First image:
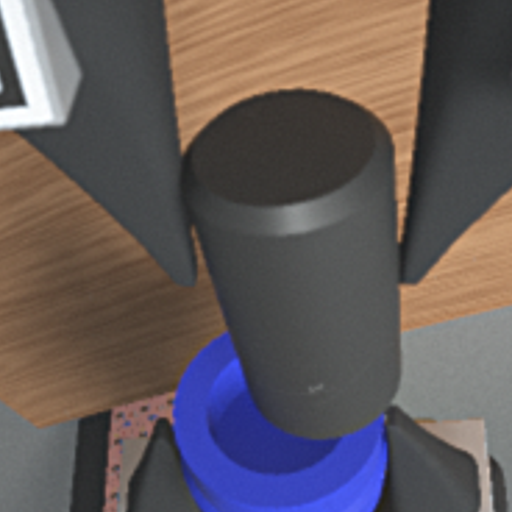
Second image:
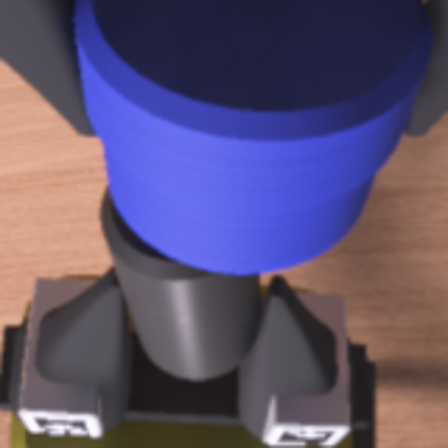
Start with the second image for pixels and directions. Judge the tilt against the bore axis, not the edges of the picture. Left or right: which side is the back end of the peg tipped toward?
Right
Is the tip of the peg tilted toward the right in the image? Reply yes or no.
no
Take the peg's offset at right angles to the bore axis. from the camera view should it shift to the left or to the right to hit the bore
to the right
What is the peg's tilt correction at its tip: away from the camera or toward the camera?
The tip needs 4.2° away from the camera.
